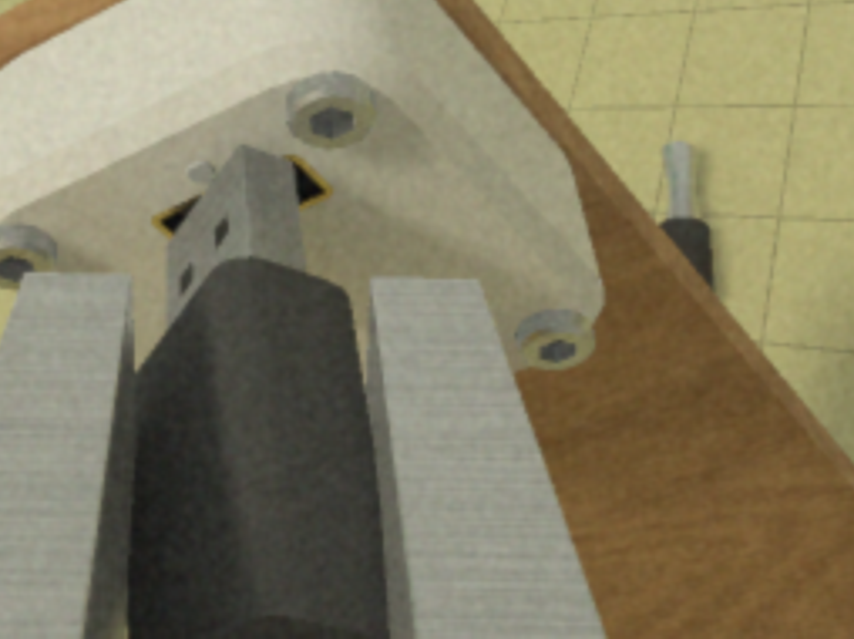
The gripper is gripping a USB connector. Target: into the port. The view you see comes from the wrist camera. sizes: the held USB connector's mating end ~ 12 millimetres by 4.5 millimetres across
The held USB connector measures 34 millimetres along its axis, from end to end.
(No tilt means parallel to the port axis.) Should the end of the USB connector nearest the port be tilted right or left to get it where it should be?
right
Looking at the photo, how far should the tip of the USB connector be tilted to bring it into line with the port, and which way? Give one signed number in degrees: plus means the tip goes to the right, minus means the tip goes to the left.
2°
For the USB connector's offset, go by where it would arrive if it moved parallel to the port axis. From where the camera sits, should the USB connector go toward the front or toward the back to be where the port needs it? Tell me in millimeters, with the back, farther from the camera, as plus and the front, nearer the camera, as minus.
+1 mm
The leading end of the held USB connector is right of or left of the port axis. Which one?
Left
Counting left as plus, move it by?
-1 mm
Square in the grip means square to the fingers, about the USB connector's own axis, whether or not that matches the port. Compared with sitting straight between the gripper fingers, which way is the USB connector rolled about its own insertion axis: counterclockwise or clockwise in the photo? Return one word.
clockwise
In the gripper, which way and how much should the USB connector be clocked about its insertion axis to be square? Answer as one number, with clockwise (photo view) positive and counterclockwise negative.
-28°
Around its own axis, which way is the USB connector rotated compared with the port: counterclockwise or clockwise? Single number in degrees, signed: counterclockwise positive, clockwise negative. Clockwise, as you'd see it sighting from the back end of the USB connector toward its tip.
27
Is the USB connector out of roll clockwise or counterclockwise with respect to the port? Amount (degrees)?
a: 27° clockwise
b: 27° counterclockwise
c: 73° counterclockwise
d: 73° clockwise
b
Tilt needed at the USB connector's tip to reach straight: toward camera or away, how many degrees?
Toward, 6°
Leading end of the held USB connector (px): x=227, y=204
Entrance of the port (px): x=241, y=206
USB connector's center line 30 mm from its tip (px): x=256, y=612
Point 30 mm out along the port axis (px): x=254, y=635
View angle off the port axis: 53°
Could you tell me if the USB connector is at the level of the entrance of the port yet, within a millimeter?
Yes
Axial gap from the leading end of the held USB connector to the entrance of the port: 1 mm
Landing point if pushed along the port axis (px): x=227, y=195
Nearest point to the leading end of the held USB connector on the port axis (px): x=241, y=215
